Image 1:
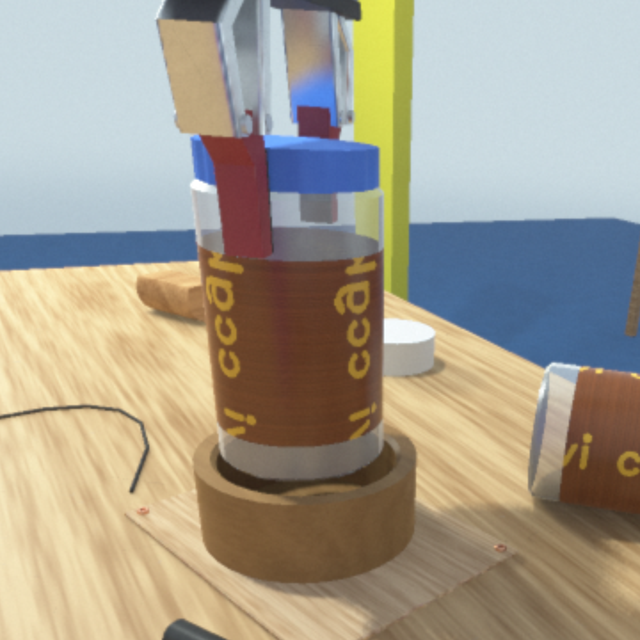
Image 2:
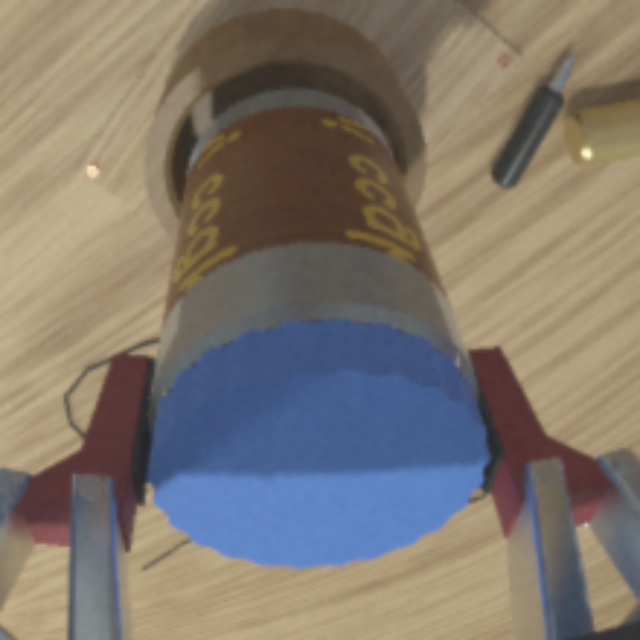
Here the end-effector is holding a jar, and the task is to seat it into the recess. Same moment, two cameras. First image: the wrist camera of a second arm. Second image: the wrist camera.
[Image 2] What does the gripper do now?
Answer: It's lined up and straight, so push it straight in.
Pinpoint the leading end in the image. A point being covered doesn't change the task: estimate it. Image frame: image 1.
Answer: [303, 447]
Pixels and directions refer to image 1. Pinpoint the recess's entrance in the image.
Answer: [308, 452]
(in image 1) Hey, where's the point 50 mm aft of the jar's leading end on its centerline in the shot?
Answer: [297, 323]
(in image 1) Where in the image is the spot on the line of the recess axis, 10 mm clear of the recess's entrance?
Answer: [306, 429]
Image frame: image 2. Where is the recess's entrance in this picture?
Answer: [286, 175]
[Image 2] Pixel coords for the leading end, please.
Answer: [291, 183]
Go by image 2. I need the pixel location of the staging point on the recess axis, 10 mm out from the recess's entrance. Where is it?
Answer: [287, 192]
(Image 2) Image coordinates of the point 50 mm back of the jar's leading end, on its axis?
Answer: [301, 284]
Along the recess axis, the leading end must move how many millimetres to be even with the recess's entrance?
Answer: 2.4 mm
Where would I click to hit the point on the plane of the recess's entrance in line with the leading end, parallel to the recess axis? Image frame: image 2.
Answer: [291, 179]
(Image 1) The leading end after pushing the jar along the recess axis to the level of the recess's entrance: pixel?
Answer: [303, 453]
